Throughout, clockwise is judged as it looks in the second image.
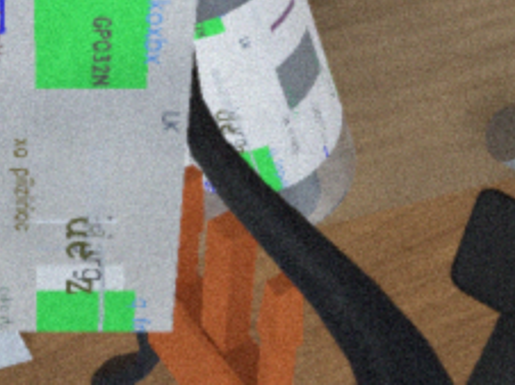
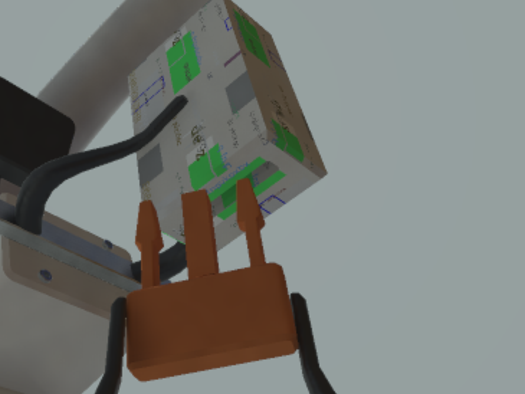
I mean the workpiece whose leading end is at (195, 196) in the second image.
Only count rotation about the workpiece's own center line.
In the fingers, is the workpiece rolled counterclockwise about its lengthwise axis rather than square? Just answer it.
yes
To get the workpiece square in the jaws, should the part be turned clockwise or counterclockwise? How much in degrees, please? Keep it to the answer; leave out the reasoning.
clockwise, 14 degrees
